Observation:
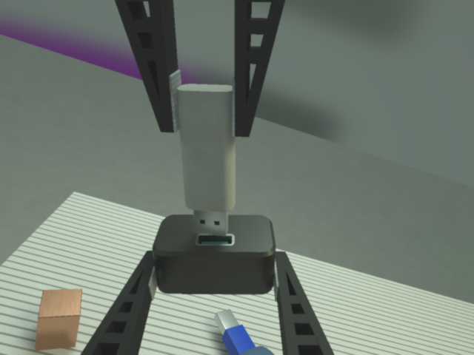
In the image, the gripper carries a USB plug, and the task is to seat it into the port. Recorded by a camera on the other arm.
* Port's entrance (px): (215, 239)
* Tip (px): (211, 231)
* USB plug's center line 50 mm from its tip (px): (206, 98)
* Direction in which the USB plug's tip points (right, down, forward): [0.00, 0.89, 0.46]
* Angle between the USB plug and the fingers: 2 degrees
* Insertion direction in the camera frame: [0.00, 0.89, 0.46]
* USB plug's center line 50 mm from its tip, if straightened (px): (206, 98)
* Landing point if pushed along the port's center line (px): (211, 236)
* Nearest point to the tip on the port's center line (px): (214, 235)
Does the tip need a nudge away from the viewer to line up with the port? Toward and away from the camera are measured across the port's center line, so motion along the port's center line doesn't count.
No
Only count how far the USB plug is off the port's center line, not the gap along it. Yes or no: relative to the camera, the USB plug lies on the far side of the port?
Yes
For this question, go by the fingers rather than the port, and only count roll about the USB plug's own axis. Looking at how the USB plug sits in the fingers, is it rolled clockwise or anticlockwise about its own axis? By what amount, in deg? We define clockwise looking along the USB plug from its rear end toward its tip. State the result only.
0 degrees
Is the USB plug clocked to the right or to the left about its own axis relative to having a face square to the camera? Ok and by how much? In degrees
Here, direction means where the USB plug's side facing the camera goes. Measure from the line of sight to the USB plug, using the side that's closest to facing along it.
Left, 13 degrees
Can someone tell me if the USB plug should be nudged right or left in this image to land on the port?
It should be nudged right.
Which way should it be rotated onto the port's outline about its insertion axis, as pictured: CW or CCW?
CCW
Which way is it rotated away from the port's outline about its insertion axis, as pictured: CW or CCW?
CW
